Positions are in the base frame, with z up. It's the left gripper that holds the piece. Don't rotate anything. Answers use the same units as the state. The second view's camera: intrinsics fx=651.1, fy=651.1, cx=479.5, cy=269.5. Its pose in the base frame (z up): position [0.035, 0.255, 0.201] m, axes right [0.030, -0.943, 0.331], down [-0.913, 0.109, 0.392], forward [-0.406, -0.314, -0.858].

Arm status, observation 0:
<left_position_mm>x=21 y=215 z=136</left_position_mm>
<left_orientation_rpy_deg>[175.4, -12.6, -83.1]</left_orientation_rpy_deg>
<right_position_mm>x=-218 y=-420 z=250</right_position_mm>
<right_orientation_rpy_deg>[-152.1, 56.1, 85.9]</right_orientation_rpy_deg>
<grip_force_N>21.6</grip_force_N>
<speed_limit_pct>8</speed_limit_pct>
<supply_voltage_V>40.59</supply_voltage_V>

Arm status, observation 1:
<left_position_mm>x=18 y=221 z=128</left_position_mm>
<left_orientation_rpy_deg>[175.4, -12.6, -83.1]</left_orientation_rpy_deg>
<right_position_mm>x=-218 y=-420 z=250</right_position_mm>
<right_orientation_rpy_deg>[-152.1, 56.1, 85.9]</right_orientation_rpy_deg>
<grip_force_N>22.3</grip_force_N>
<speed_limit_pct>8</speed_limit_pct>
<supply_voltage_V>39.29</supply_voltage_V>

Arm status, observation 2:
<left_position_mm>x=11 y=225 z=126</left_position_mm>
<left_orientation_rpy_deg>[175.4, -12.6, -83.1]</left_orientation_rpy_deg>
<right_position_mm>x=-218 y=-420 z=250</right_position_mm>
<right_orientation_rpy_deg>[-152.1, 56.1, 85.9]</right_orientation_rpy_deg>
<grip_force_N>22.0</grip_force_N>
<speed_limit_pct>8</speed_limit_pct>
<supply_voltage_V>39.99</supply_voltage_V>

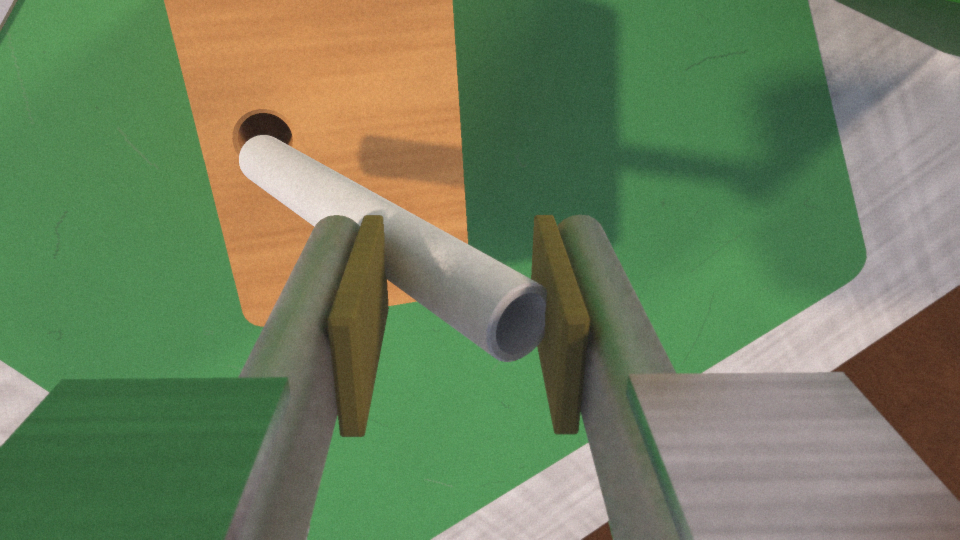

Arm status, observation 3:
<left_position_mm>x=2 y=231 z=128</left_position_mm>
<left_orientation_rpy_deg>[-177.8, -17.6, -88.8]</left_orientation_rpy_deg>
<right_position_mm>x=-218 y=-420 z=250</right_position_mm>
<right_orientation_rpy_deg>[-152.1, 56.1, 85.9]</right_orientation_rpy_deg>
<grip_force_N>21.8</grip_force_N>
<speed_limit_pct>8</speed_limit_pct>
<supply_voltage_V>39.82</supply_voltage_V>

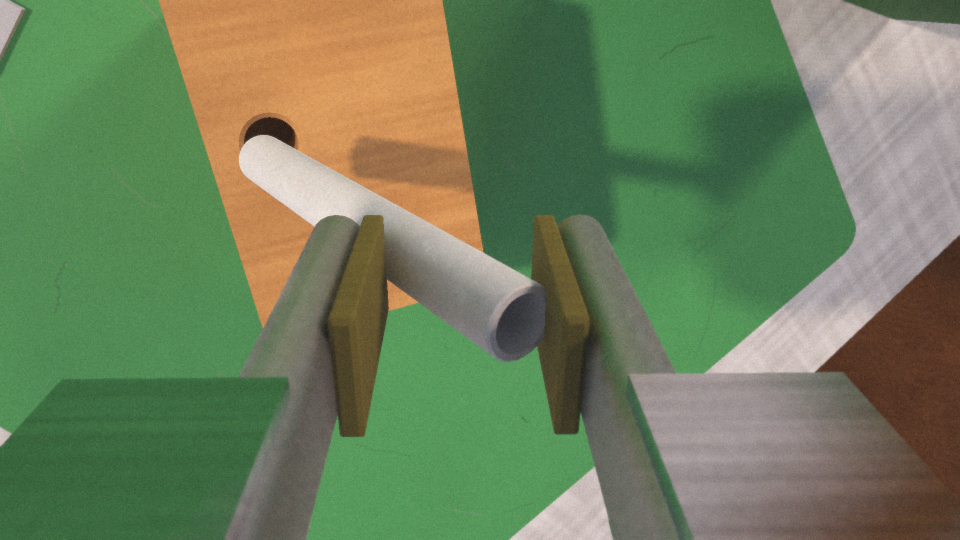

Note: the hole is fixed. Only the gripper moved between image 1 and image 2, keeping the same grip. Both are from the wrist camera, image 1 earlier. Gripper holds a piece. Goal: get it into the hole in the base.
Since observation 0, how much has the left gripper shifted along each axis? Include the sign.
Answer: x=-19 y=16 z=-8

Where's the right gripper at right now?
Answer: x=-218 y=-420 z=250
